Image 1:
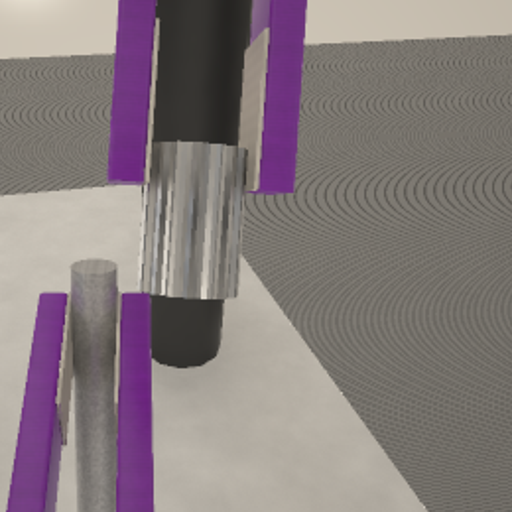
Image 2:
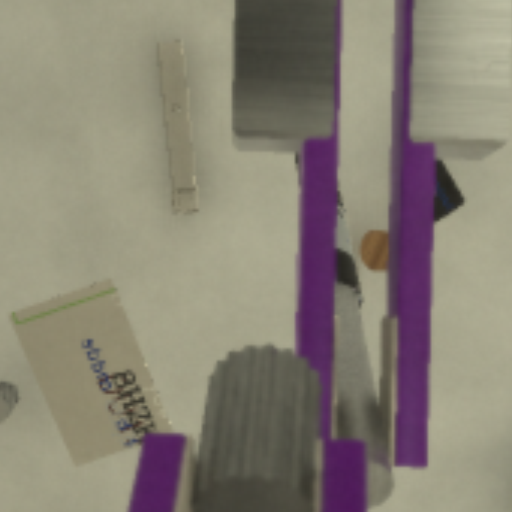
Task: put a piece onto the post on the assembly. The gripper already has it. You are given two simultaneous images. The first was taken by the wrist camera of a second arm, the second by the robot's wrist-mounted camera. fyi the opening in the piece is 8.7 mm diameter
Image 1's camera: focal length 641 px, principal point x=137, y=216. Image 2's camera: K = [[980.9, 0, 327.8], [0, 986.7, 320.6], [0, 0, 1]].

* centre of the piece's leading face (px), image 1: x=187, y=291
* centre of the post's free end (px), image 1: x=93, y=266
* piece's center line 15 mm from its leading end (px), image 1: x=193, y=193
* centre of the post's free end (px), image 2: x=365, y=485
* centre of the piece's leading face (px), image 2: x=265, y=385
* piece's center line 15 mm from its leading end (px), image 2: x=257, y=471
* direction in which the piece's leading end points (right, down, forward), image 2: [0.02, -0.66, 0.75]
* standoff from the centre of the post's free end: 2 mm
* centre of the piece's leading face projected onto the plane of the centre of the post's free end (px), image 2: x=265, y=377
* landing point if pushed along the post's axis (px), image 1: x=186, y=304
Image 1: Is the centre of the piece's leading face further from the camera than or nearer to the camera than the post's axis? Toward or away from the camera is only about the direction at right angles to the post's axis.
nearer
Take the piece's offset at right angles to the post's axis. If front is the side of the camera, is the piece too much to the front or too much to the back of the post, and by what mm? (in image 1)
Too much to the front, 18 mm.
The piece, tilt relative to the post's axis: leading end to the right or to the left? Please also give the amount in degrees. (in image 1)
3.8° left
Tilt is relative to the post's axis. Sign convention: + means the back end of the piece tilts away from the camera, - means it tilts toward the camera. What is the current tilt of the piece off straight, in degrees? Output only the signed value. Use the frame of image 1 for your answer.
+13.9
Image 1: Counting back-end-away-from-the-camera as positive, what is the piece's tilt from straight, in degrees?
13.9 degrees
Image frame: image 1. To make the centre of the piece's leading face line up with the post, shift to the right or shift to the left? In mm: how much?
15 mm left
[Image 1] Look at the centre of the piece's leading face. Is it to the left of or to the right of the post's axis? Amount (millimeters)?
15 mm right
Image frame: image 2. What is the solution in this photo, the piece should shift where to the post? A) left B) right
B
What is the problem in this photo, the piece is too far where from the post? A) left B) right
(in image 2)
A
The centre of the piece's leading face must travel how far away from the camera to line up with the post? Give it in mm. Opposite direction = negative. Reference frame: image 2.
20
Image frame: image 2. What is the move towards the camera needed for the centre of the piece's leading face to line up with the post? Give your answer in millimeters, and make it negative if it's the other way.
-20
